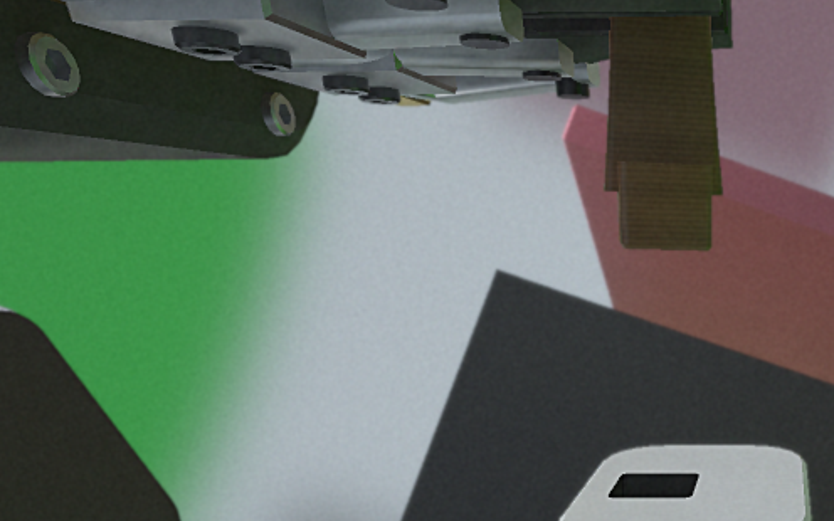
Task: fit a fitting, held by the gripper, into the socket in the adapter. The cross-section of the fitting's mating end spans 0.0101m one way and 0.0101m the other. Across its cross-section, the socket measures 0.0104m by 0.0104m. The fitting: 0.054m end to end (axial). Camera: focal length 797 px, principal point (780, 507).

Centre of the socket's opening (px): (655, 484)
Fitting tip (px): (664, 247)
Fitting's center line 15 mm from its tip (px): (661, 103)
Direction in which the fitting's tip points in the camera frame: [-0.03, 0.93, 0.36]
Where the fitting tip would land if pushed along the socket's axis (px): (675, 482)
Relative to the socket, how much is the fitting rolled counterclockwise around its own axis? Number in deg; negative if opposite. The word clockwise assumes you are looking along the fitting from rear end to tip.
+12
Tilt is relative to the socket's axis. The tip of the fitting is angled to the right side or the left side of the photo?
It is angled to the left side.
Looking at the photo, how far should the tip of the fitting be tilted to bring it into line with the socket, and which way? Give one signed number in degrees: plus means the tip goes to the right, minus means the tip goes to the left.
2°
